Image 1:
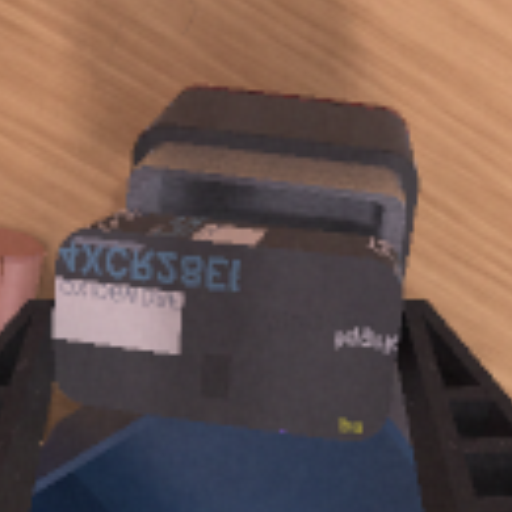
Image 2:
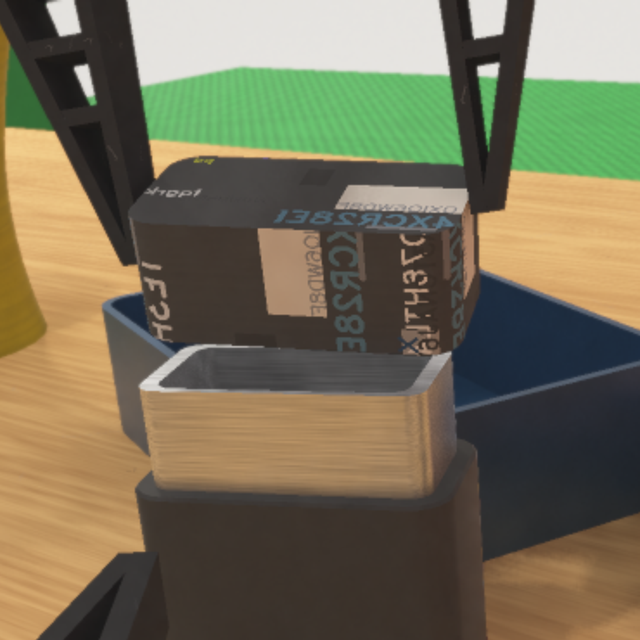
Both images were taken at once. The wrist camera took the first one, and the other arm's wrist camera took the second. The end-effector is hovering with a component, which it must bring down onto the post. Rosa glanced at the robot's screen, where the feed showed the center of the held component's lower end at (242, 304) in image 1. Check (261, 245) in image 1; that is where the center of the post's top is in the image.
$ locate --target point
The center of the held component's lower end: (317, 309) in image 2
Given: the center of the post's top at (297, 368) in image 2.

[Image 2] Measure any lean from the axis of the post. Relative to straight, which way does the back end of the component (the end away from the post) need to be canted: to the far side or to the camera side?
Far side
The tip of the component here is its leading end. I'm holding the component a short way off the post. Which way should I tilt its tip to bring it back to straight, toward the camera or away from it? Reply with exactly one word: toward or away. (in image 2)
toward
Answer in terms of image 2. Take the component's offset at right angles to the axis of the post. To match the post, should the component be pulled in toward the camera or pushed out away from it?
Pulled in
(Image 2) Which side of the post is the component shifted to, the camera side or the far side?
The far side, 8 mm.
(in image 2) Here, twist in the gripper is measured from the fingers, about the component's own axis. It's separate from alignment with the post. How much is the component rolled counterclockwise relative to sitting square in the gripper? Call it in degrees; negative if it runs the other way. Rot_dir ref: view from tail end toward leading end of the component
-5
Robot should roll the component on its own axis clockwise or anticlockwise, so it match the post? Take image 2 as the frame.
clockwise
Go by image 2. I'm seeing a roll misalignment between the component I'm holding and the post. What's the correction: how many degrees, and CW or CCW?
2° CW
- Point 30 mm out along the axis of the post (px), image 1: (242, 310)
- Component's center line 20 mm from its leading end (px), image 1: (222, 332)
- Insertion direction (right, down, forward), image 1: [0.12, -0.37, 0.92]
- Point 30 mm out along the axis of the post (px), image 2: (278, 197)
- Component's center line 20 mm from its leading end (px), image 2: (306, 203)
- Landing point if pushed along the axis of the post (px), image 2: (321, 353)
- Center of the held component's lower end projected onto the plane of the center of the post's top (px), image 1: (247, 287)
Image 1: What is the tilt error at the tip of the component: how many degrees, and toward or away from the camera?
9° away from the camera
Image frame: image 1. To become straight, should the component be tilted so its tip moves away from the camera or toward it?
It should be tilted so its tip moves toward the camera.
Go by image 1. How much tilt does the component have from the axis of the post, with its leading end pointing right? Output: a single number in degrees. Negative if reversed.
5
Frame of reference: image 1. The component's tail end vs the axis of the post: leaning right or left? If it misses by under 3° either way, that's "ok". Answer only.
Left
